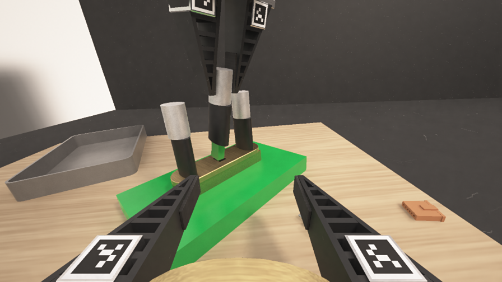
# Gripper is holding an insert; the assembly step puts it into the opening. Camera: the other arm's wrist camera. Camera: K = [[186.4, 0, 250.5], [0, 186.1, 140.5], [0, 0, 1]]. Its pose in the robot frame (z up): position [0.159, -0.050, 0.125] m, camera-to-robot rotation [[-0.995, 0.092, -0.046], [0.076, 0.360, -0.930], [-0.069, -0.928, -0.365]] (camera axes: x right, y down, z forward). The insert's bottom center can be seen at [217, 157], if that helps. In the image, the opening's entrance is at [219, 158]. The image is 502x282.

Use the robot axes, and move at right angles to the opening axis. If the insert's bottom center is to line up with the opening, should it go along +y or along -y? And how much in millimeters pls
Hard to tell from this view: probably between 16.0 mm -y and 5.0 mm -y. I'd look again from closer, or from another side.

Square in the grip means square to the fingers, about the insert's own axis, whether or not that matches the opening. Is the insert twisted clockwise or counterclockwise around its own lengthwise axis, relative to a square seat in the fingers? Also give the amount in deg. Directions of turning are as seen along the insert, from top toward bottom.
Can't tell exactly from this view: probably between 37° clockwise and 5° counterclockwise. I'd look again from closer, or from another side.

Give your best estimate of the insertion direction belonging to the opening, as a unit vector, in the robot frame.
[0.00, 0.00, -1.00]

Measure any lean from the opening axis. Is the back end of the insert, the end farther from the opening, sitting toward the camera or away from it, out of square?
Toward the camera

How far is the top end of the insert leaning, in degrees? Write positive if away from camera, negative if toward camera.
-7°

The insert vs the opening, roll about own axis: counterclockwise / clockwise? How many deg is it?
Hard to tell from this view: probably between 23° clockwise and 18° counterclockwise. I'd look again from closer, or from another side.

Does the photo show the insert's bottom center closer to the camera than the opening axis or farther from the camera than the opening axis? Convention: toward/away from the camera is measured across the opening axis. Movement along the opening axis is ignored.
closer

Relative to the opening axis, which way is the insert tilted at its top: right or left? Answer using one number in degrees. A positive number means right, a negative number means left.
+9

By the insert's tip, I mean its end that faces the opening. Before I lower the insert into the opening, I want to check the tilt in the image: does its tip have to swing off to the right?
Yes

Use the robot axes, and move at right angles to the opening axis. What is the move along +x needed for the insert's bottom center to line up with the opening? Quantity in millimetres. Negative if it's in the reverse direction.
-0.3

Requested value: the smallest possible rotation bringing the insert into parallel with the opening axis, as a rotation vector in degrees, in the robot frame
[5, 10, 0]

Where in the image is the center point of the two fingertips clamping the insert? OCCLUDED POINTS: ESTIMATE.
[219, 92]

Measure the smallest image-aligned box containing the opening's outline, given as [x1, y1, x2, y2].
[212, 155, 226, 162]

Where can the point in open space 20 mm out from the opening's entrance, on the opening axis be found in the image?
[217, 141]

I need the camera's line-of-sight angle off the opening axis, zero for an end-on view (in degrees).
64°

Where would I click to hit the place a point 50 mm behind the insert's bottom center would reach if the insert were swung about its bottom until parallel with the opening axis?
[210, 107]

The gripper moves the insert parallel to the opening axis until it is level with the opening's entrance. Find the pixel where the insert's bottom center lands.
[218, 163]
